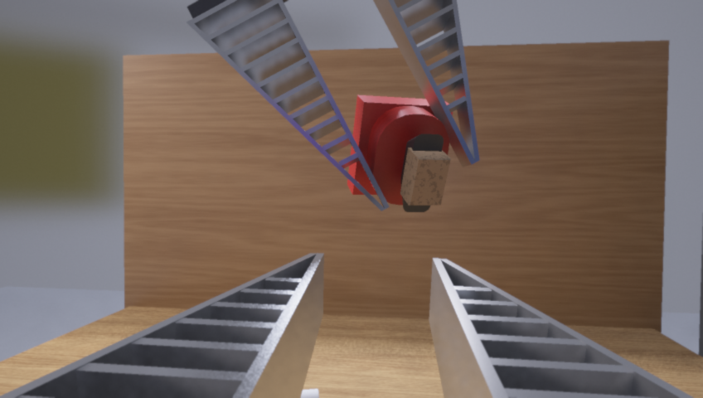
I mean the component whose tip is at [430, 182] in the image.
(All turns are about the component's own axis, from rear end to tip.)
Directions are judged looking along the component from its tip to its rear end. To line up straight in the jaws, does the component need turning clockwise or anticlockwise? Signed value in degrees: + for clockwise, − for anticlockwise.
-32

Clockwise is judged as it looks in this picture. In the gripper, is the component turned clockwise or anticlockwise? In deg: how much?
clockwise, 32°

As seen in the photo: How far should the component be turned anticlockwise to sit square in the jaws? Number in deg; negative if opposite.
32

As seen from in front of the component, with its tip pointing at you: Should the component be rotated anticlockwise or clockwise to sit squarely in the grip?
anticlockwise

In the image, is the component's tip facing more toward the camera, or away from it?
toward
